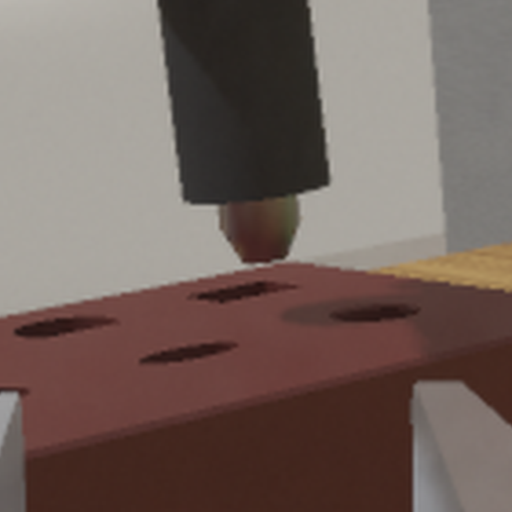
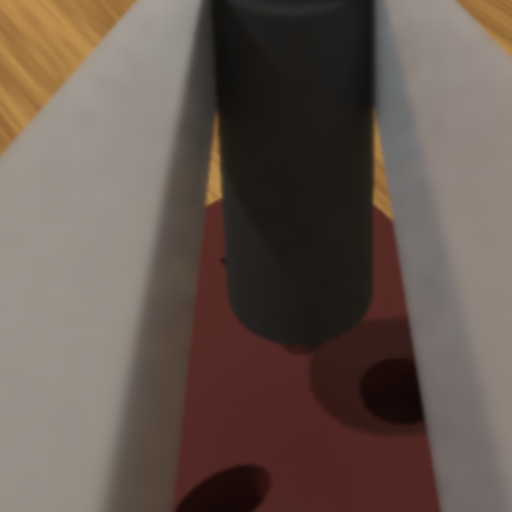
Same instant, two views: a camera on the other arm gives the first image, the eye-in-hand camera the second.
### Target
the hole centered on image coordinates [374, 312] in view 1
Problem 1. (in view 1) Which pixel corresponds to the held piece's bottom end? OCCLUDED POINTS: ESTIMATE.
(265, 259)

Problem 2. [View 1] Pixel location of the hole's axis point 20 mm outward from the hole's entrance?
(360, 121)

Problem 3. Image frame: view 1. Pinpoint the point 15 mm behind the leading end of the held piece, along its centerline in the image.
(247, 117)

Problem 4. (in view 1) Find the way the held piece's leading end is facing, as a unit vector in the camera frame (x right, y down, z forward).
[0.12, 0.99, 0.08]

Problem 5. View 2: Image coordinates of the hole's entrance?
(400, 387)

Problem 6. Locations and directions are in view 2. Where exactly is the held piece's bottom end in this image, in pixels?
(301, 337)

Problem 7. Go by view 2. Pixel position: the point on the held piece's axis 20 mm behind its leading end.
(297, 192)

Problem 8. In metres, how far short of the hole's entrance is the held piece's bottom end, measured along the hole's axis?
0.006 m

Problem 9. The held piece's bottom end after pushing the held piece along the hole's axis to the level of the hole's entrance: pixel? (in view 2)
(300, 379)

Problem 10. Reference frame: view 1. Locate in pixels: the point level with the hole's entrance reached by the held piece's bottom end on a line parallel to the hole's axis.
(269, 318)

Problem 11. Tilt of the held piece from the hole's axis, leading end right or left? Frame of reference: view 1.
right

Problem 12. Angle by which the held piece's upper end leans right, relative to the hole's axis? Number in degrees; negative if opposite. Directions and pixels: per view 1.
-2

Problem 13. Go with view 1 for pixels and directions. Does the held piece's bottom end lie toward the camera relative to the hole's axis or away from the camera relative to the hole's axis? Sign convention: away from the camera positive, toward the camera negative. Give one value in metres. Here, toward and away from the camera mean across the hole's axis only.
0.001

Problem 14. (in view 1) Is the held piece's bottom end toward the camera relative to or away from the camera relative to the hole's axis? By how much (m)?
0.001 m away

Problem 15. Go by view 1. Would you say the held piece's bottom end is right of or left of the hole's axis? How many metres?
0.011 m left
